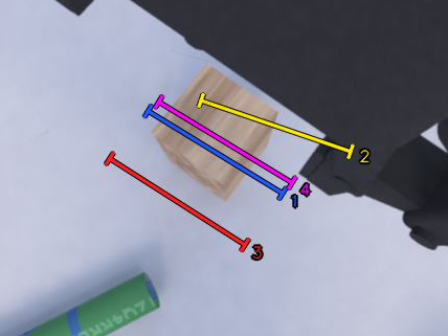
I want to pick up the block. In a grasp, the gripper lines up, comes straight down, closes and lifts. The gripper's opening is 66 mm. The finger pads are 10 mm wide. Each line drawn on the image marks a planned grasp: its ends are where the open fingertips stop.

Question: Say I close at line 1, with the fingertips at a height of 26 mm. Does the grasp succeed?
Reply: Yes
